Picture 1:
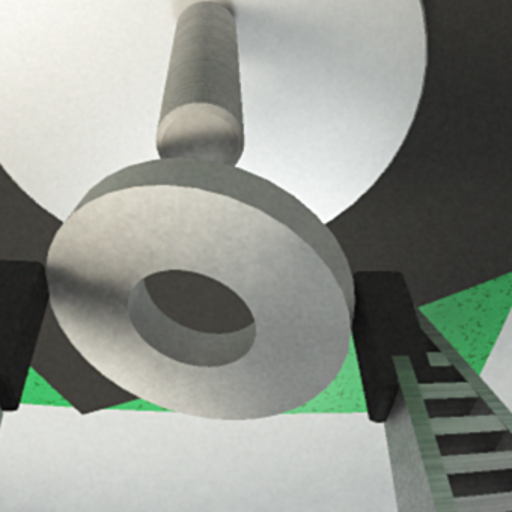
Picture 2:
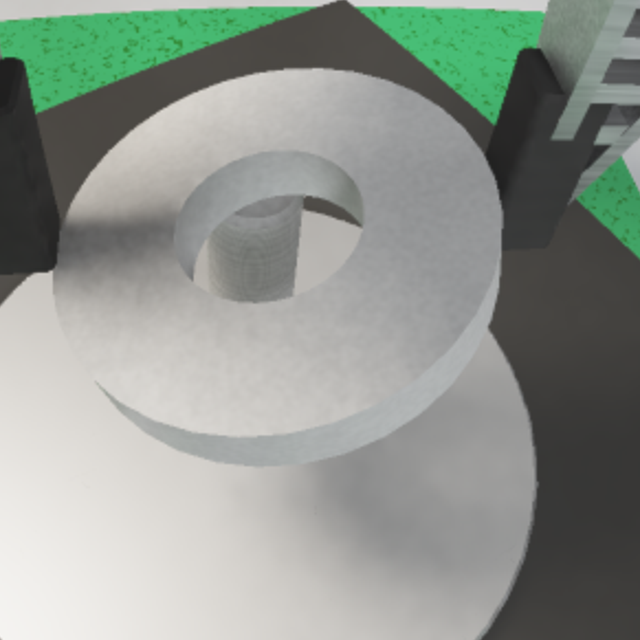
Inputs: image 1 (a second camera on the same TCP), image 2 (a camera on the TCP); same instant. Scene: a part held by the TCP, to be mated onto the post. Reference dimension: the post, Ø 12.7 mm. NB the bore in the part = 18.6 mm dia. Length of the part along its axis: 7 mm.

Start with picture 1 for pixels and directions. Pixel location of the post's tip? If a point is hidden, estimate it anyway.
(199, 146)
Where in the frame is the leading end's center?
(203, 288)
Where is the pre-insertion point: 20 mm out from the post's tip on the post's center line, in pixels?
(195, 234)
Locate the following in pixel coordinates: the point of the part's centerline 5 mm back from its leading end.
(194, 311)
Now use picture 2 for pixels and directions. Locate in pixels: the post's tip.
(254, 185)
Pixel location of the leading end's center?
(281, 263)
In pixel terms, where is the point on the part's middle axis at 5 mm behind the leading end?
(271, 234)
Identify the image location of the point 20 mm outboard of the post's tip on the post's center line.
(259, 61)
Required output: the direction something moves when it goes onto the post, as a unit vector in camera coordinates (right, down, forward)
[-0.09, 0.61, 0.79]
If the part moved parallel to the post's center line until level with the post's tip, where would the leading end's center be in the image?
(277, 311)
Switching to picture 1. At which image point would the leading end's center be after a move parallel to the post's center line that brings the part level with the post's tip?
(204, 250)
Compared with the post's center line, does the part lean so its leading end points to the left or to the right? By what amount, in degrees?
right, 13.6 degrees
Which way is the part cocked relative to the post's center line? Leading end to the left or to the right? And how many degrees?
right, 13.6 degrees
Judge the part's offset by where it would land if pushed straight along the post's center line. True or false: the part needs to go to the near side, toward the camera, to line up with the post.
True
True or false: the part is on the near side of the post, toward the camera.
False
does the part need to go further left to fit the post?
yes
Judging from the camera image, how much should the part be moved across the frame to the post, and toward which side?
1.3 mm toward the left
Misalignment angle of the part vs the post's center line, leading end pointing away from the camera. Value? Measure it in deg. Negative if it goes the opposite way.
0.7
